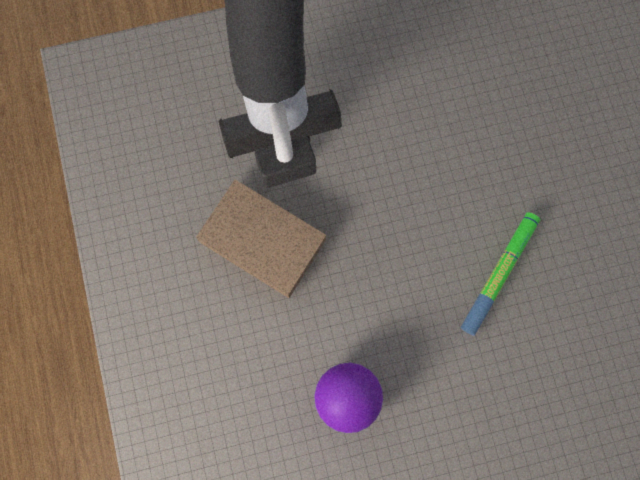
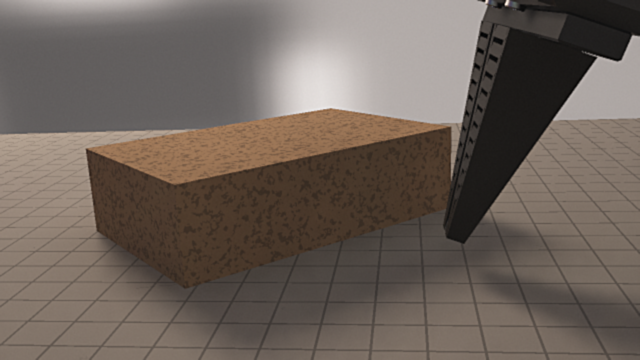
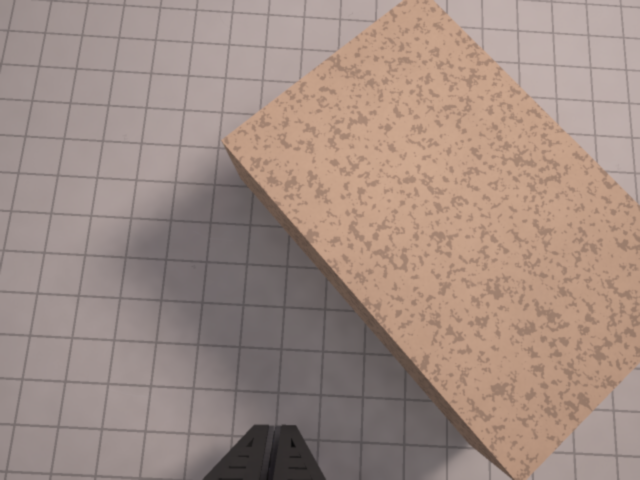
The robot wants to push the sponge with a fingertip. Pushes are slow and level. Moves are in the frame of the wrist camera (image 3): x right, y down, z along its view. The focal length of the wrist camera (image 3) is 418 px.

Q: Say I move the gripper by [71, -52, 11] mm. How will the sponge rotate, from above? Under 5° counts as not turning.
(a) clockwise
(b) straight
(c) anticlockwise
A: c
